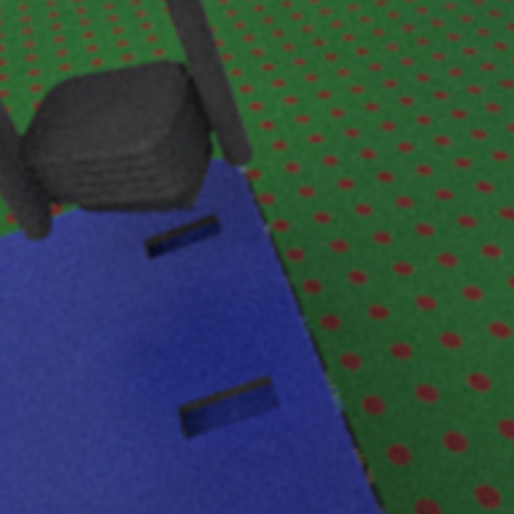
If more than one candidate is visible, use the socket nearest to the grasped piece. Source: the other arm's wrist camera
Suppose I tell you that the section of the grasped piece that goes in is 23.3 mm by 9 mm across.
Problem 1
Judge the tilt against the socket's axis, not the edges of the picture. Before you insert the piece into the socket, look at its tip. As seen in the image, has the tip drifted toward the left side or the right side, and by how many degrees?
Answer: The right side, 9 degrees
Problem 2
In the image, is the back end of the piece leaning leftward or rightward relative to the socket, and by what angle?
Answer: Leftward, 9°
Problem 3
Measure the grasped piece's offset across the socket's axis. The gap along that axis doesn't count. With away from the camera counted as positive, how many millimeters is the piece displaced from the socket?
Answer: -7 mm
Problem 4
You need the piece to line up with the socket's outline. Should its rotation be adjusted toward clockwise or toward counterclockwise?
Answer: It should be adjusted toward counterclockwise.
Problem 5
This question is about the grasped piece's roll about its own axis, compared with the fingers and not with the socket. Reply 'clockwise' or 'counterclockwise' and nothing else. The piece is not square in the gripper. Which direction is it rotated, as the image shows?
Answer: clockwise
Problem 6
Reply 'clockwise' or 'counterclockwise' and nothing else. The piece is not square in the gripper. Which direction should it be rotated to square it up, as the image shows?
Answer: counterclockwise
